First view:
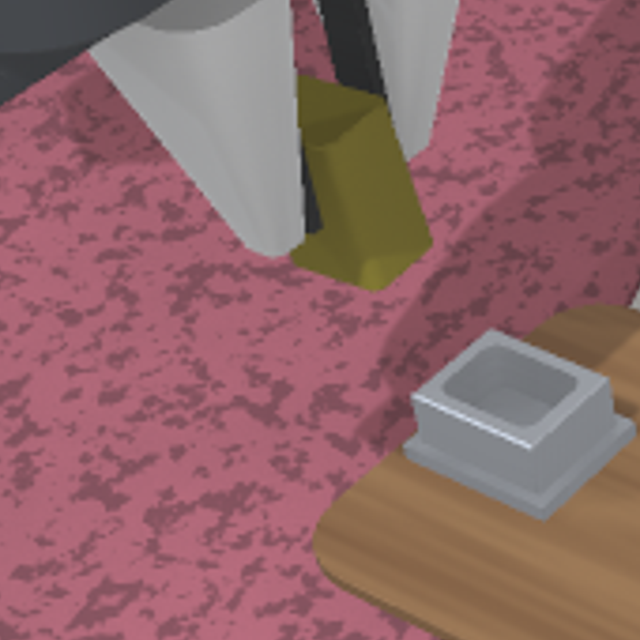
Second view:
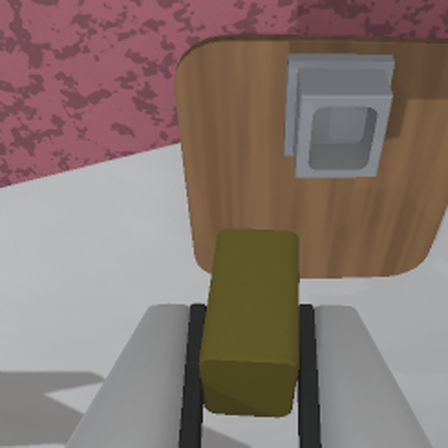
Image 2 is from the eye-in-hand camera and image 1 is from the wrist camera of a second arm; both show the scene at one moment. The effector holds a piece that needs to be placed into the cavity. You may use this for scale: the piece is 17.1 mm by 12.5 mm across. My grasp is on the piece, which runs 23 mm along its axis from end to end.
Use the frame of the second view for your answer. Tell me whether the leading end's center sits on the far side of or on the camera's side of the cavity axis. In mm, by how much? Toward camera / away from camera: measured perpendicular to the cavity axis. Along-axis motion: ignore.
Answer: camera's side, 6.5 mm
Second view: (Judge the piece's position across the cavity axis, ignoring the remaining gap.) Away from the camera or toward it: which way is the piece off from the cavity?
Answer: toward
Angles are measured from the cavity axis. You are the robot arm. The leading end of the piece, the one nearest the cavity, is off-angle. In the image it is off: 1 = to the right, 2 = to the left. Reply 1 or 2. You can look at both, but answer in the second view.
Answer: 1
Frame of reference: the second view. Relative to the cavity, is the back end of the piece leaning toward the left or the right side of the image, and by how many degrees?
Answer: Toward the left side, 2 degrees
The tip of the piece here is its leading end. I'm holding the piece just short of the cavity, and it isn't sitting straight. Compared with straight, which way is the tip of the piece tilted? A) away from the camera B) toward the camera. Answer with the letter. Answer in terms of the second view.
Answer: A
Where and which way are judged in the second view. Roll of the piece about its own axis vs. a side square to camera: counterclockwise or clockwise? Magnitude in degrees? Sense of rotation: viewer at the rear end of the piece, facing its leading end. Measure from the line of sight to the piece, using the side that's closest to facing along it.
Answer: counterclockwise, 2 deg
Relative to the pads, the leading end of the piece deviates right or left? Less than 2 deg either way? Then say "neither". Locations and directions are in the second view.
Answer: right
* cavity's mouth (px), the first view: (510, 385)
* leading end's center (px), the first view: (363, 253)
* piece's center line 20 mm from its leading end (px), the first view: (317, 129)
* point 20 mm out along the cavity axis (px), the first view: (489, 278)
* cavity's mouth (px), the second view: (341, 140)
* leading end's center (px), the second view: (257, 264)
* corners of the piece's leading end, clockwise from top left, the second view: (216, 225), (300, 229), (293, 297), (220, 294)
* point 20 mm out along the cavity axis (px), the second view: (354, 212)
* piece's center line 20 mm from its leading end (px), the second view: (249, 373)
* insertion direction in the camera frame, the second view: [0.03, -0.67, 0.75]
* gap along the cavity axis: 34.4 mm
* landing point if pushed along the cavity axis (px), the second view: (256, 125)
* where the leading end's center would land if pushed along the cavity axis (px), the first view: (409, 444)
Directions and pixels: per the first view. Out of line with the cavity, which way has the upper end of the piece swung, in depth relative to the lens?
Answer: Away from the lens
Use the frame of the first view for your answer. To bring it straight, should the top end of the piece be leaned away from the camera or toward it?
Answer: Lean it 2 degrees toward the camera.
